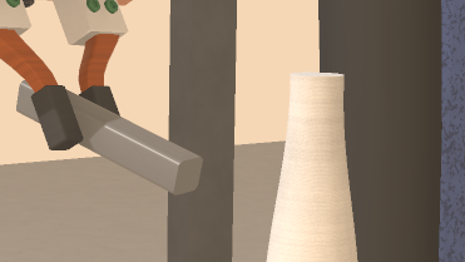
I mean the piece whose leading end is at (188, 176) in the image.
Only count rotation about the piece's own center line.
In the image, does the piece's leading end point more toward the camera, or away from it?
toward
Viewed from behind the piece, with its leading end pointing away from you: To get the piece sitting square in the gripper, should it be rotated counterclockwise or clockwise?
counterclockwise
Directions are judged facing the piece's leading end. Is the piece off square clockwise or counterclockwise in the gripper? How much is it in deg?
counterclockwise, 8 degrees
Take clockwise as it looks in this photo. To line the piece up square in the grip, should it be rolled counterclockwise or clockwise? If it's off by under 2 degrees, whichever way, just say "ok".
clockwise
